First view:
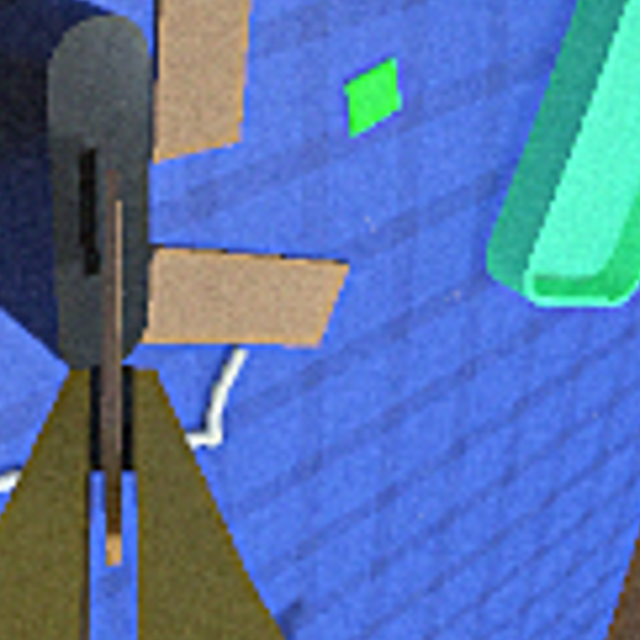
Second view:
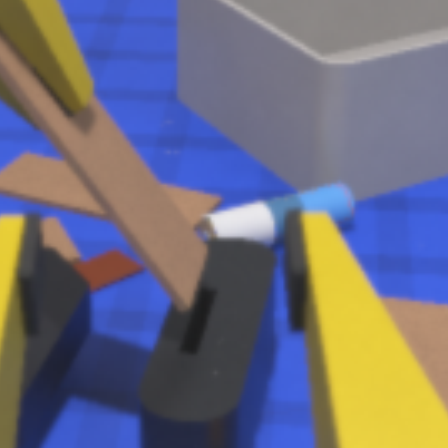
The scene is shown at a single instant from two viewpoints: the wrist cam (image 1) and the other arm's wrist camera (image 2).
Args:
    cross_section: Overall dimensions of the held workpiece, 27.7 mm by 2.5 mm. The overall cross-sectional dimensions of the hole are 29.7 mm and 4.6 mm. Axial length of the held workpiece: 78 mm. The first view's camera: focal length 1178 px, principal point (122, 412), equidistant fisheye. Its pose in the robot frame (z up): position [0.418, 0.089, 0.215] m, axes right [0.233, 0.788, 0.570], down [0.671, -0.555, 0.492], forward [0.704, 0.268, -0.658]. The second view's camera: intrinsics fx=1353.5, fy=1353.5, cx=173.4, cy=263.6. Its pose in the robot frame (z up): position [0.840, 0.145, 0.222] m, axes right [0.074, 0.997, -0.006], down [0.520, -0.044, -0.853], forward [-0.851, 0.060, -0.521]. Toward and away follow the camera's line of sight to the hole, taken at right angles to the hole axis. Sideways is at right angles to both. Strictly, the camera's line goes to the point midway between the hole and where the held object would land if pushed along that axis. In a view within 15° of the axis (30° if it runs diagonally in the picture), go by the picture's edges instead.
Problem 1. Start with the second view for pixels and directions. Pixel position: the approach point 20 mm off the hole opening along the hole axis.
(199, 251)
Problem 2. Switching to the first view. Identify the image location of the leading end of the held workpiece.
(114, 231)
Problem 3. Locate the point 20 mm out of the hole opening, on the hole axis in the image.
(145, 253)
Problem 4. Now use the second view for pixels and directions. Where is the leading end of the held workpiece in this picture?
(195, 280)
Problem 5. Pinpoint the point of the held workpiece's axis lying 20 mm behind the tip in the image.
(149, 218)
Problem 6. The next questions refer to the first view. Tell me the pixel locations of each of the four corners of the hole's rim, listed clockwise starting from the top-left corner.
(77, 152), (96, 146), (99, 273), (81, 279)
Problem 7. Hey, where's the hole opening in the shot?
(89, 214)
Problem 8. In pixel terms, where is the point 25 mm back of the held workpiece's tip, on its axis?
(114, 299)
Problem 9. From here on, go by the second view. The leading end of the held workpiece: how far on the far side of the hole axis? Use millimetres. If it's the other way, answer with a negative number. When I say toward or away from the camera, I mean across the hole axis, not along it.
1.3
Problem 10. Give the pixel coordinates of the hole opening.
(198, 319)
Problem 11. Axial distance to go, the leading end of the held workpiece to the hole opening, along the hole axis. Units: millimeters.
11.0 mm
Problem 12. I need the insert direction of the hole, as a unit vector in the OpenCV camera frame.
[0.01, 0.85, 0.52]
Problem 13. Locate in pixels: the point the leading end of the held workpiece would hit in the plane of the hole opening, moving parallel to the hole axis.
(195, 317)
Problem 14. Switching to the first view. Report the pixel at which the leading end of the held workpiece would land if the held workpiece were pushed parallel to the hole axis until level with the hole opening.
(84, 211)
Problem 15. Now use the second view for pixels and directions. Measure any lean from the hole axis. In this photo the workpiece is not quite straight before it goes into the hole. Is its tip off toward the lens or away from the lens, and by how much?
Toward the lens, 6.0°
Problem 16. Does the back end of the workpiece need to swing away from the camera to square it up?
No
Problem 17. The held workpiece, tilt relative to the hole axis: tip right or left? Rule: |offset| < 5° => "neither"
right
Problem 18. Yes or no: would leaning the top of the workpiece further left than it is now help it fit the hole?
no
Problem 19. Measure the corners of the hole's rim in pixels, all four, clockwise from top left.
(200, 287), (218, 289), (196, 354), (178, 352)
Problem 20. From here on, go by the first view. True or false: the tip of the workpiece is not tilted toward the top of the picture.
False
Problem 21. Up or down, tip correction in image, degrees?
Down 24.1°
